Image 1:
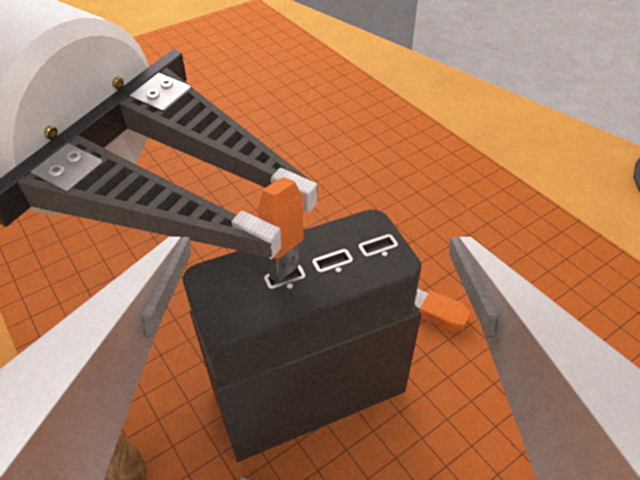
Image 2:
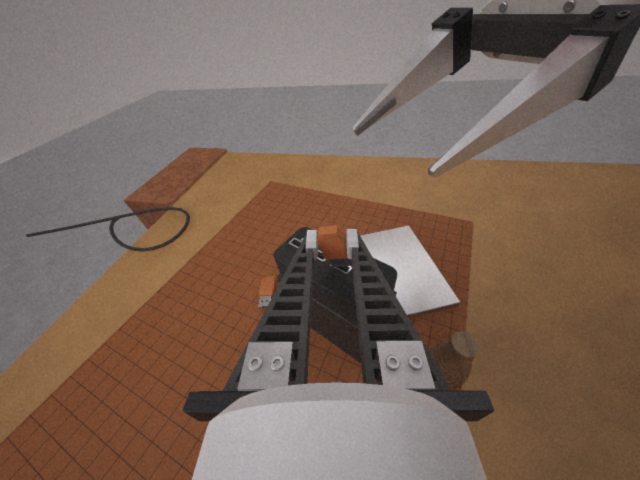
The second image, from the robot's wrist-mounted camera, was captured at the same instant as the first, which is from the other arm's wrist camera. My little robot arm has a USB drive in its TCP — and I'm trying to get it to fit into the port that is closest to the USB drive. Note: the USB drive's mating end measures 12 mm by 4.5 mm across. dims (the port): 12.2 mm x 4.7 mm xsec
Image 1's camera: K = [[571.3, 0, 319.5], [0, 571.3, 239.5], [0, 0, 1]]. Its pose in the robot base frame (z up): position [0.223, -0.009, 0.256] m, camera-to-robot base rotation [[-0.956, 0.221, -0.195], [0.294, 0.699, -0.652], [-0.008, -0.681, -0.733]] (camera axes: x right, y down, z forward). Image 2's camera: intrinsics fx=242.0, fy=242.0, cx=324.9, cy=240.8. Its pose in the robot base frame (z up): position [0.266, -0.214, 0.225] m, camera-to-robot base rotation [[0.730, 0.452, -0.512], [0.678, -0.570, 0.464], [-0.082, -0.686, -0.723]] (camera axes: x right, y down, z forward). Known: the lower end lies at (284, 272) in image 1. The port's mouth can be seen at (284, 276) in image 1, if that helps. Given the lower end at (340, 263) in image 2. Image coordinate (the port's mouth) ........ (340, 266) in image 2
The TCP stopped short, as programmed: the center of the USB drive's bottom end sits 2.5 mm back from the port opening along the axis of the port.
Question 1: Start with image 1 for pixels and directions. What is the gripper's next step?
Swing the USB drive's tail end 11.2° closer to the camera, pivoting on its lower end. Roll it 30.3° clockwise, as seen from its tail end. Then slide it straight in.
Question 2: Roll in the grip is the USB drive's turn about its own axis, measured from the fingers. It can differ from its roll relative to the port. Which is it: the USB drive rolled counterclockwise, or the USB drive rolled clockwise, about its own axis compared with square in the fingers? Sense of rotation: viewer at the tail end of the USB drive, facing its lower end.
Clockwise
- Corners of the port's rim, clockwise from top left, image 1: (267, 277), (297, 266), (302, 275), (271, 286)
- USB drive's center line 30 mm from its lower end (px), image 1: (280, 202)
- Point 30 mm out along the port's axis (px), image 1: (280, 218)
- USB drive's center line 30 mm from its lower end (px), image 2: (330, 236)
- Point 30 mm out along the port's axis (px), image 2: (339, 235)
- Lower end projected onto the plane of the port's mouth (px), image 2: (340, 266)
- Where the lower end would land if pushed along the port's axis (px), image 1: (284, 276)
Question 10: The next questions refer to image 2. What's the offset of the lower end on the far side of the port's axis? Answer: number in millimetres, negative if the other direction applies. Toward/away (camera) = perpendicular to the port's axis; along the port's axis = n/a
0
